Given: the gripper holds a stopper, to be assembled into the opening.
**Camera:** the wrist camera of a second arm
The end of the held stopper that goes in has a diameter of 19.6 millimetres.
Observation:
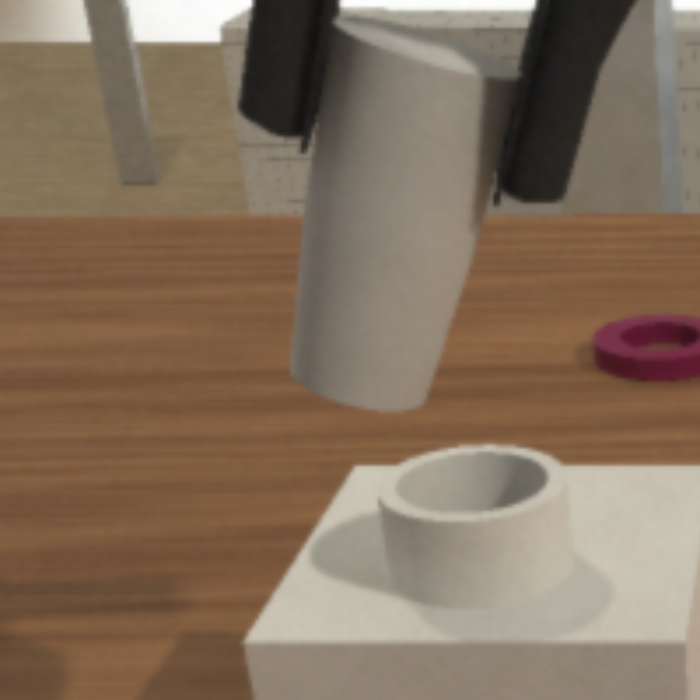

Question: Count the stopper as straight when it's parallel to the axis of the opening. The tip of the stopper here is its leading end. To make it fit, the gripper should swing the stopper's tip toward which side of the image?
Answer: Right
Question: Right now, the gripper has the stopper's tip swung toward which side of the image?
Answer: Left
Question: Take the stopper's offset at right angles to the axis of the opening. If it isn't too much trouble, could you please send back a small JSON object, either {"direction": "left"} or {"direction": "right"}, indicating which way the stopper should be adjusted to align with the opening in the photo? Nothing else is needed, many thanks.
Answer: {"direction": "right"}
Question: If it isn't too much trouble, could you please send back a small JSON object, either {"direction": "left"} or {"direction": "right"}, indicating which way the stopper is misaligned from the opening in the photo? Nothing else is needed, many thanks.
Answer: {"direction": "left"}
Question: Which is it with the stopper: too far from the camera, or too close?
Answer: Too close to the camera, 15.1 mm.
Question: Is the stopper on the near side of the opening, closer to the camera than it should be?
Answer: Yes
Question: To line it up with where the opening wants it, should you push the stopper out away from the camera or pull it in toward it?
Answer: Push out
